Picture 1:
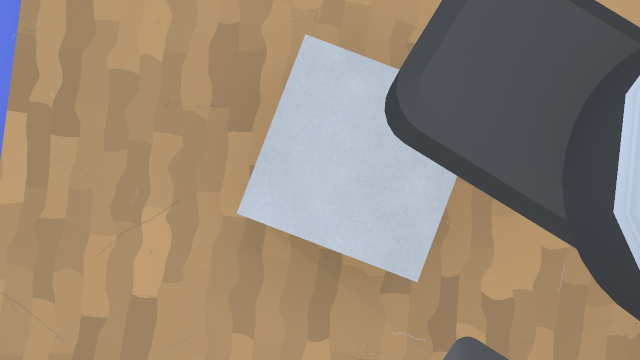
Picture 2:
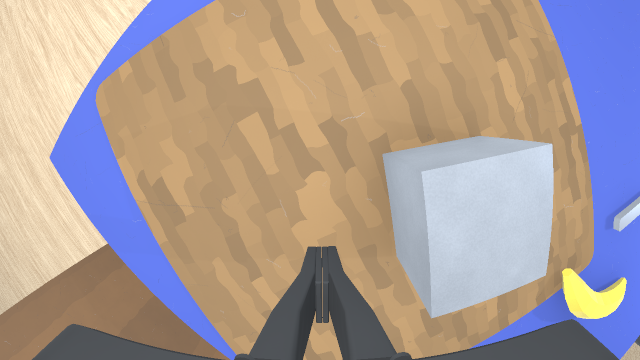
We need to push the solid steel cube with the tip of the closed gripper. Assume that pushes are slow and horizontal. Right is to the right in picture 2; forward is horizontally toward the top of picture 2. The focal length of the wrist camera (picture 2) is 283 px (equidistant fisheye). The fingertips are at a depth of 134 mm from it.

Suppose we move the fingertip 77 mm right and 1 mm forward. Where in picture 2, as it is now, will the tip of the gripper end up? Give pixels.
(466, 256)

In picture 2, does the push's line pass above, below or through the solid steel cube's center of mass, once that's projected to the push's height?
Below it

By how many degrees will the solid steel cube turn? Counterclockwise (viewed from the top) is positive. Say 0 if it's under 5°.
49

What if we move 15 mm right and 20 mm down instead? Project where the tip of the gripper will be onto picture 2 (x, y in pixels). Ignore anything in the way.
(348, 248)

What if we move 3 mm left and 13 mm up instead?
(315, 278)
